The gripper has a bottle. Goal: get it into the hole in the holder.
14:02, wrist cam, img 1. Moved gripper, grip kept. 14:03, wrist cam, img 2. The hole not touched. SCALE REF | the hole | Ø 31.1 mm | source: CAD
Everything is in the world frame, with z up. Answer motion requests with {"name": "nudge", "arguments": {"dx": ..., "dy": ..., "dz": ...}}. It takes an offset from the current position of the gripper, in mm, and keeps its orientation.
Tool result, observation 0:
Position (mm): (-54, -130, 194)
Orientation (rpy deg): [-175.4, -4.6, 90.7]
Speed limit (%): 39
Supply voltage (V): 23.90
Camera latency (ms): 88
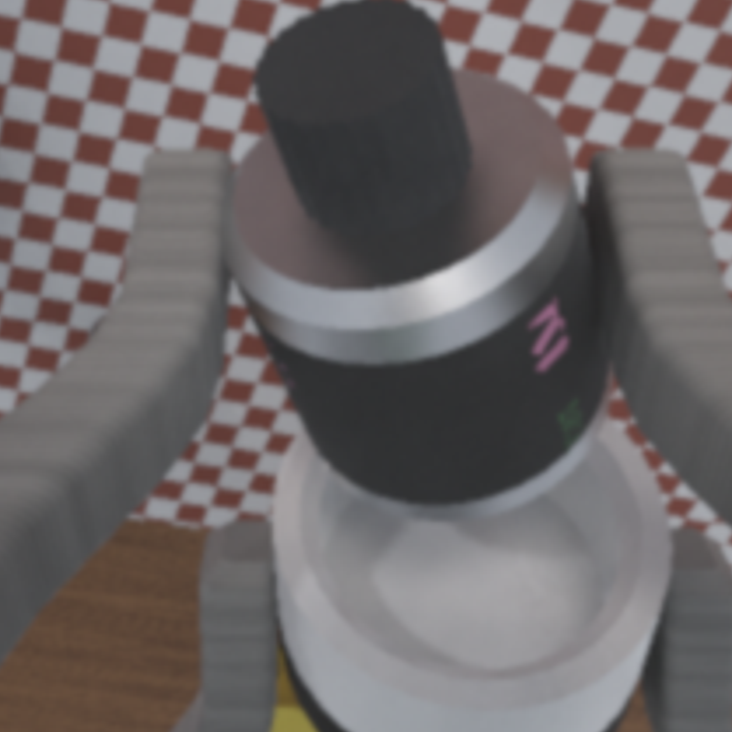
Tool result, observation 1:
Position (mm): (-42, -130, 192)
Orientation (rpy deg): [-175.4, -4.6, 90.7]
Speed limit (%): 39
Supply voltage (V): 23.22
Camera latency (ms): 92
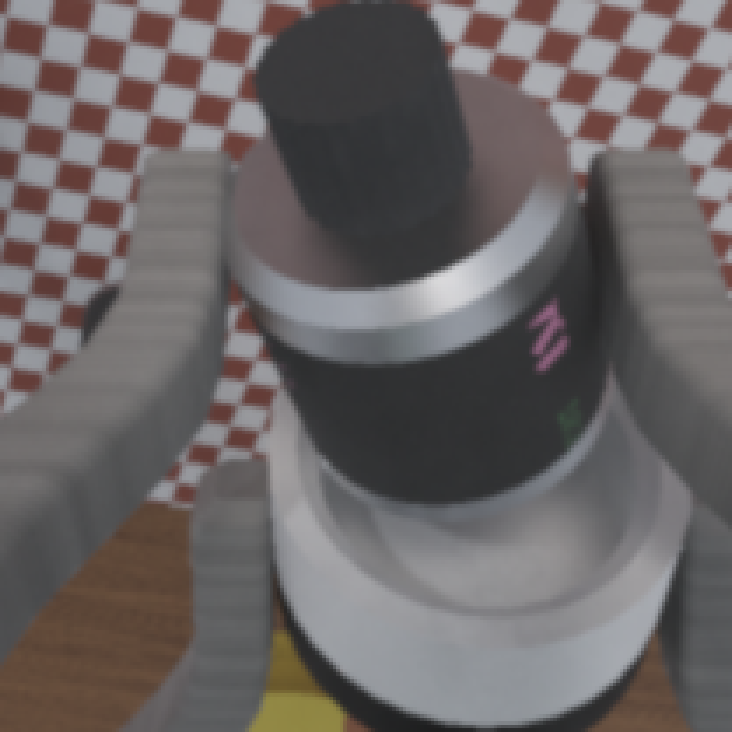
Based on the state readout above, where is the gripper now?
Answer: (-42, -130, 192)
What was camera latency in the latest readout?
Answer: 92 ms
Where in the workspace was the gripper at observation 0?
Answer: (-54, -130, 194)
